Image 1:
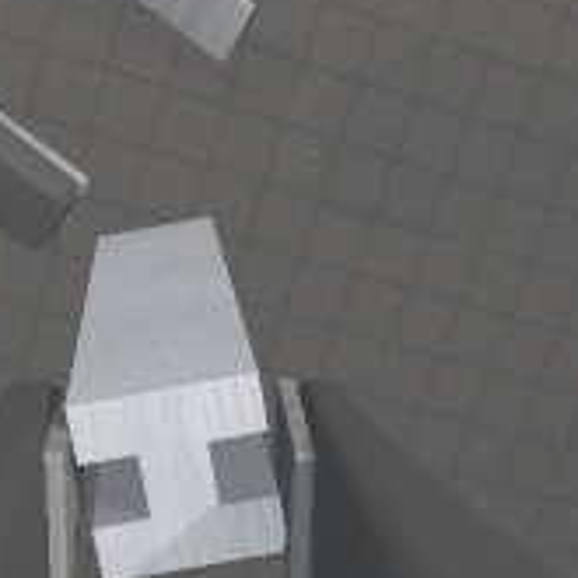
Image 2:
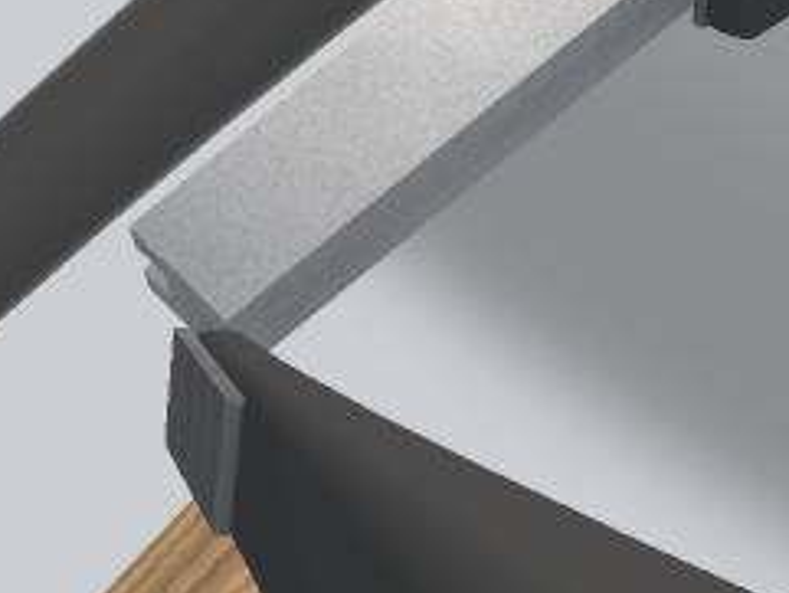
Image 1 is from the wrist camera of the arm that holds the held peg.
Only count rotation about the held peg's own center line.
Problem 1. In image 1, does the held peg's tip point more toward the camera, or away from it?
away
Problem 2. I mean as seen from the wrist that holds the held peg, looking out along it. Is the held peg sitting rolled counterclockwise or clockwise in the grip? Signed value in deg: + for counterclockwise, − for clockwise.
10.5
